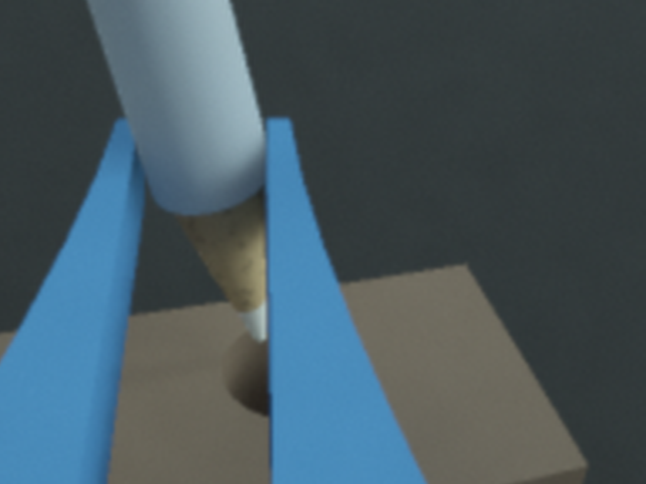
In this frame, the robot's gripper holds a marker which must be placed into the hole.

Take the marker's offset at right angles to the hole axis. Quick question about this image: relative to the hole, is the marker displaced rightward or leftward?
It's displaced leftward.
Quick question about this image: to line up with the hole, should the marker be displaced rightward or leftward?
It should be displaced rightward.
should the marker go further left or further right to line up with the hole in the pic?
further right
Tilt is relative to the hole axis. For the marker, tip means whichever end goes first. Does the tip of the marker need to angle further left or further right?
Further left
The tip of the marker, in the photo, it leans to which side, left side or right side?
right
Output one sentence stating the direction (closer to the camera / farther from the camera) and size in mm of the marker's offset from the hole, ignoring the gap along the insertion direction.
The marker is 2.9 mm farther from the camera.
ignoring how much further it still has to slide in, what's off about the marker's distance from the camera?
it's too far
